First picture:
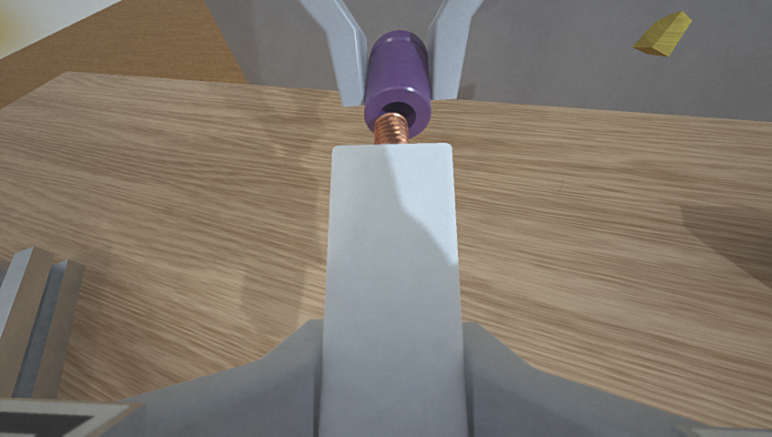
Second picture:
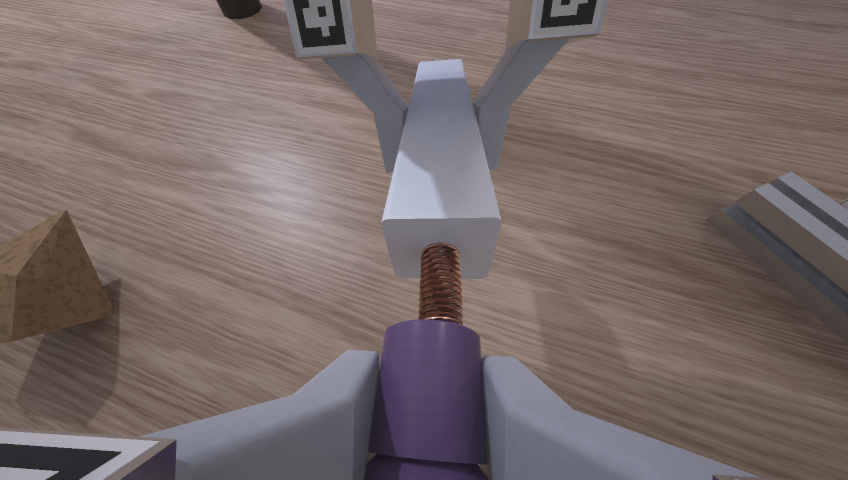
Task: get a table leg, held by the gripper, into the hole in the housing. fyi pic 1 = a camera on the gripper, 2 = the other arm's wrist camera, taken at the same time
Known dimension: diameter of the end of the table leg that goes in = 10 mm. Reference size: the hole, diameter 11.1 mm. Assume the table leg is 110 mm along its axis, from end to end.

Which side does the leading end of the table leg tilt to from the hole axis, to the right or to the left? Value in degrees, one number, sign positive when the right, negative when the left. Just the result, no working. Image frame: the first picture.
-1

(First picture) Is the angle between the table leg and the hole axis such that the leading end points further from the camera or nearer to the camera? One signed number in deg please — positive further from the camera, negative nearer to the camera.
0

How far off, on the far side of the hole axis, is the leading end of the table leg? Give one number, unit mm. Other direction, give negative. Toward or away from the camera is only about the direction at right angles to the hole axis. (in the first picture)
1

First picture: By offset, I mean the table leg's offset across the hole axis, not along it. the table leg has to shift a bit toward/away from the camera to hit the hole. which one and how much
toward, 1 mm
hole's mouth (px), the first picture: (397, 117)
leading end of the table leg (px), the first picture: (391, 125)
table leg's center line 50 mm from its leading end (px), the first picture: (391, 298)
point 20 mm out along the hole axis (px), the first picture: (396, 173)
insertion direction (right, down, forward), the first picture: [0.05, -0.91, 0.41]
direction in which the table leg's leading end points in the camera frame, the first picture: [0.02, -0.91, 0.41]
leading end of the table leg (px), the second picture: (440, 327)
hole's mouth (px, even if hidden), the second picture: (431, 336)
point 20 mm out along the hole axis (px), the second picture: (435, 256)
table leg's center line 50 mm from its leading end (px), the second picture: (440, 173)
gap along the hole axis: 2 mm
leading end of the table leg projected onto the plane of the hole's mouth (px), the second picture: (440, 337)
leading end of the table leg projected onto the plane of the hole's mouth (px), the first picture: (391, 119)

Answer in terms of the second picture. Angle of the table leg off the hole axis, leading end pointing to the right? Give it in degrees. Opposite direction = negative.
1

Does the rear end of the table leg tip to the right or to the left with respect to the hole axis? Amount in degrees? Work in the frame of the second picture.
left, 1°
